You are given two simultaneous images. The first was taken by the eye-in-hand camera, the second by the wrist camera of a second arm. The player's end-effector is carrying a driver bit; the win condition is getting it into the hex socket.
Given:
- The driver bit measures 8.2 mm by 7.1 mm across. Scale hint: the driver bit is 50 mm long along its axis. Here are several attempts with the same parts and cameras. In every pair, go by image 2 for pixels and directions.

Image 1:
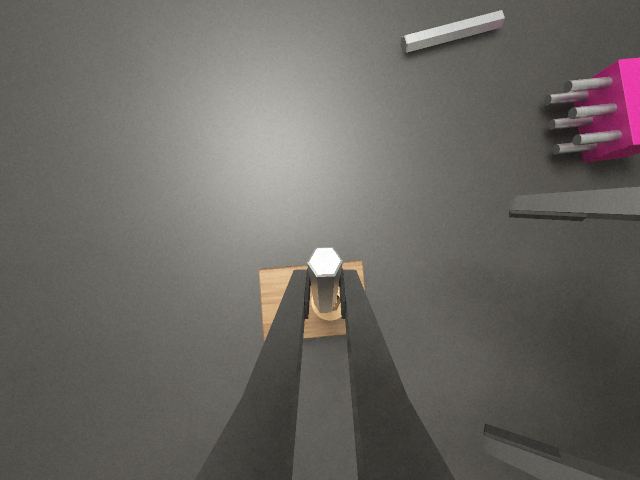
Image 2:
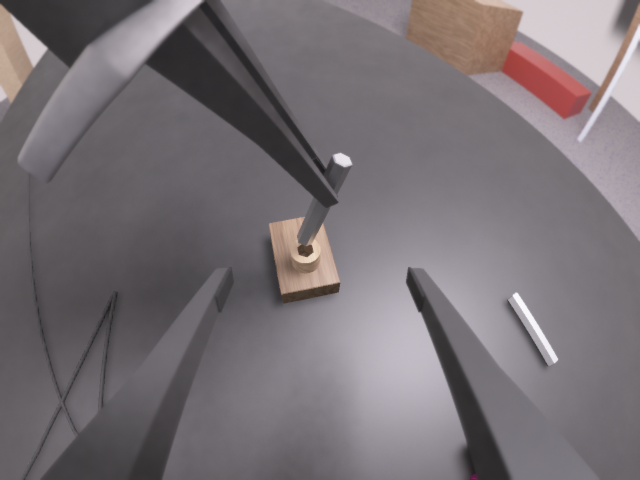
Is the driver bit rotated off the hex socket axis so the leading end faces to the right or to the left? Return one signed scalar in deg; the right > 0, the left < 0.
-18
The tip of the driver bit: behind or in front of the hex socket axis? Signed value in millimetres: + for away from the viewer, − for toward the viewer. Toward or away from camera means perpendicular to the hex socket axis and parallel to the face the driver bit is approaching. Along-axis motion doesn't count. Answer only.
+2.4
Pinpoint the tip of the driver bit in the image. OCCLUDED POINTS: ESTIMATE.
(304, 240)
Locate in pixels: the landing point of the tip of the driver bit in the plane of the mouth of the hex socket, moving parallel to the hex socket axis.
(304, 245)

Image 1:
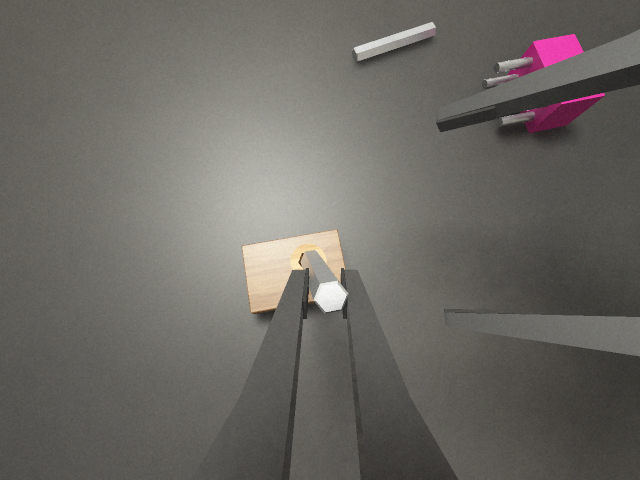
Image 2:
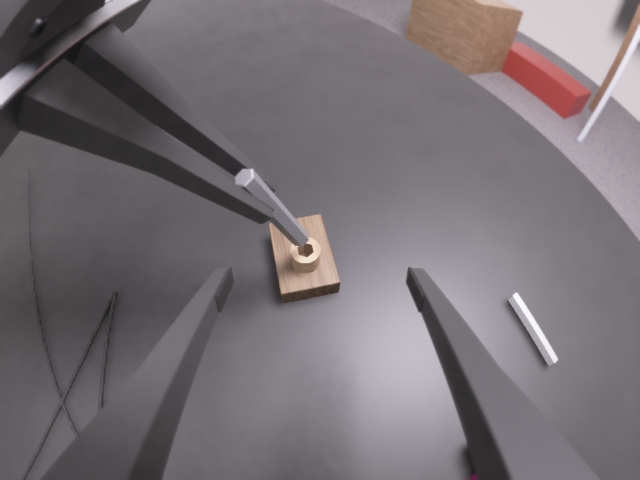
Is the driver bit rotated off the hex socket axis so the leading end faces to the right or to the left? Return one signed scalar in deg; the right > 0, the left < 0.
+21
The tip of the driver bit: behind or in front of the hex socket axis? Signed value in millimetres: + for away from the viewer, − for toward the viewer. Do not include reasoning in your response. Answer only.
-1.1
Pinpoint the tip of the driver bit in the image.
(301, 239)
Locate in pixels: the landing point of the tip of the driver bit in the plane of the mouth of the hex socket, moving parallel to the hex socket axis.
(302, 252)

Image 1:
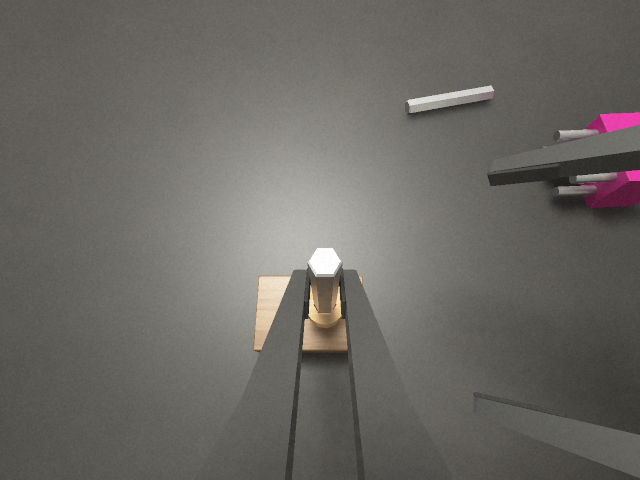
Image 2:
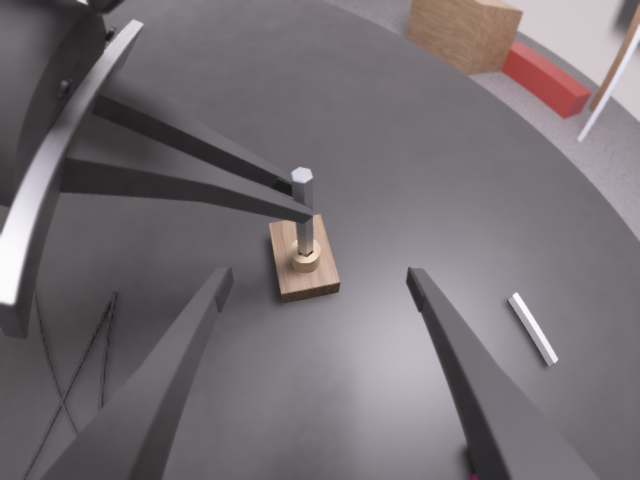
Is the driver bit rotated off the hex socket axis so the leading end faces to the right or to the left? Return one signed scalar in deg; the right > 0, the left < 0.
0
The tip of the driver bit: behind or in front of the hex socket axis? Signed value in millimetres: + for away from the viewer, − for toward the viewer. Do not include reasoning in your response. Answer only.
0.0
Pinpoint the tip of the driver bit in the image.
(305, 247)
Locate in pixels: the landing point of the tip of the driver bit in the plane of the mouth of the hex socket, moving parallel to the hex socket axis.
(305, 249)

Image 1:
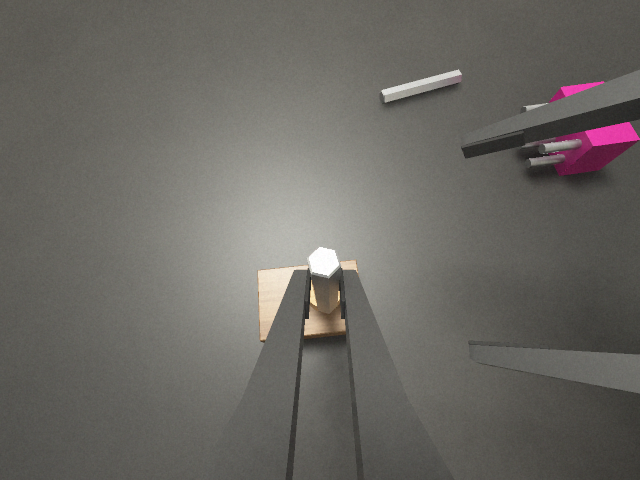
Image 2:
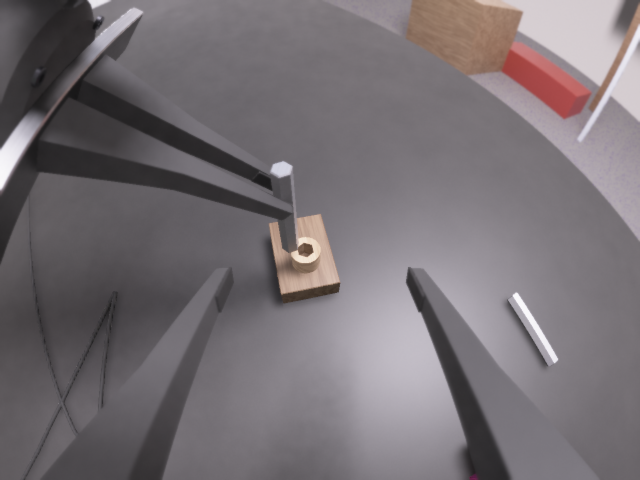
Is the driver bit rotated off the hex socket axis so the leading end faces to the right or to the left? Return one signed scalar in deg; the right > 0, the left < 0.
0
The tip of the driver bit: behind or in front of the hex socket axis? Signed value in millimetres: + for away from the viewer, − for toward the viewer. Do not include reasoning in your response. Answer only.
-1.0
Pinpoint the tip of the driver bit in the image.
(290, 246)
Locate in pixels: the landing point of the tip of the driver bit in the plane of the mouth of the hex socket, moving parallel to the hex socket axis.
(291, 252)

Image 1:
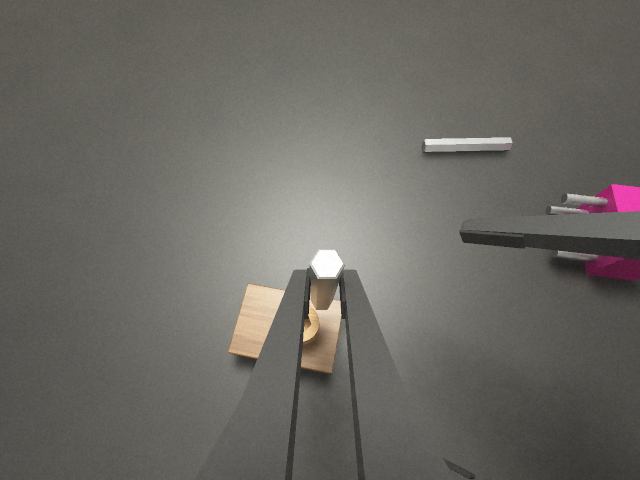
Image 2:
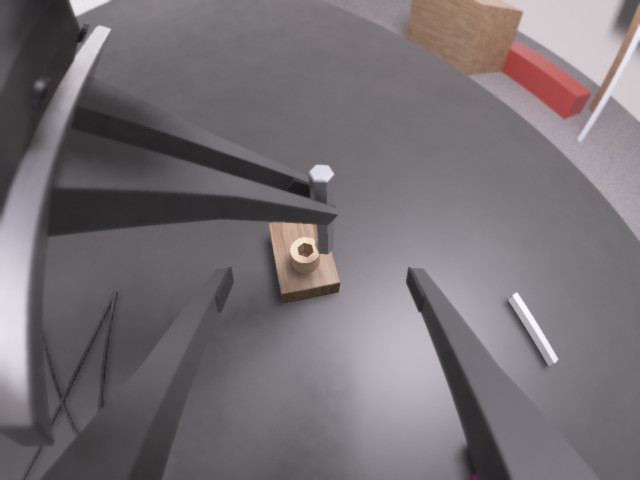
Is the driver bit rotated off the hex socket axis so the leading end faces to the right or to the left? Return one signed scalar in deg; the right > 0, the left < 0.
+3
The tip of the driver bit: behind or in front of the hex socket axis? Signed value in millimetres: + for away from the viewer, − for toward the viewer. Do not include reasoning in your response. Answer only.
-5.3
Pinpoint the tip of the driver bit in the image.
(324, 247)
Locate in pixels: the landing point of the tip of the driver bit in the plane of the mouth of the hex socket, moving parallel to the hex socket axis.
(323, 259)
